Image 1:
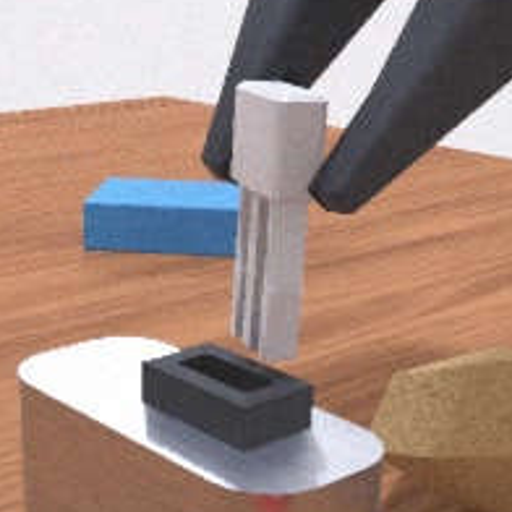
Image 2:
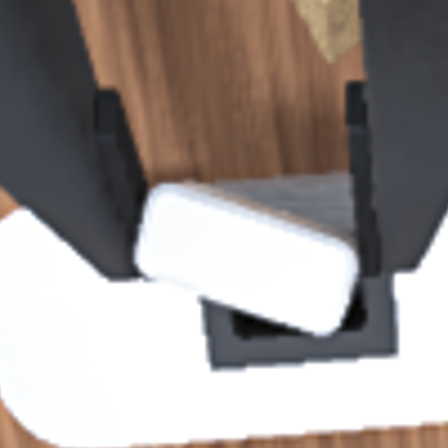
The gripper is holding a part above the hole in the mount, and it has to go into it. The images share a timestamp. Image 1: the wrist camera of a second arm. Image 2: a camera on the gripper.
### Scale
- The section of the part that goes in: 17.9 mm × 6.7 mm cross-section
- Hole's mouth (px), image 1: (225, 372)
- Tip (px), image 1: (262, 346)
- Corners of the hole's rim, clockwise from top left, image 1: (174, 362), (207, 353), (279, 382), (245, 393)
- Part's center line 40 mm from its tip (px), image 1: (278, 126)
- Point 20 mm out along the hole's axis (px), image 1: (228, 264)
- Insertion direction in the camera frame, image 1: [-0.02, 0.94, 0.34]
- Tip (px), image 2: (285, 239)
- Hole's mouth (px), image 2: (297, 306)
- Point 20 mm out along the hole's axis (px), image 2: (285, 329)
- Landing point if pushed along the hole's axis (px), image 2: (287, 237)
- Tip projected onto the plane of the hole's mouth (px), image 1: (261, 360)
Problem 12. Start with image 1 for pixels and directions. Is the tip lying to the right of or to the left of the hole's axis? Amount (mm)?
Right, 6.5 mm
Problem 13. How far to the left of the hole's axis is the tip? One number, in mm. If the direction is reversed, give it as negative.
-6.5
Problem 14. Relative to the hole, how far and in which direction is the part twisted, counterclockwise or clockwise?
It's twisted 22° clockwise.
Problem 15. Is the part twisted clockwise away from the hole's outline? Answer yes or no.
Yes
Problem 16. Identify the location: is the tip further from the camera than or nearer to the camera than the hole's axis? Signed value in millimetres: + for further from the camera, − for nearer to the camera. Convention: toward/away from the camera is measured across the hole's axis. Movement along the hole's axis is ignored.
6.5
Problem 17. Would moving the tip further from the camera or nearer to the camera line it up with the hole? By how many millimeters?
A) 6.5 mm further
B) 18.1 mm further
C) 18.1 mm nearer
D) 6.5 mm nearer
D
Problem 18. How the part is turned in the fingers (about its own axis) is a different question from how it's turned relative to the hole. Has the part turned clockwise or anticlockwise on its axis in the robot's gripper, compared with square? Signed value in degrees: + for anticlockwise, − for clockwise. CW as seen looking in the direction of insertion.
-20
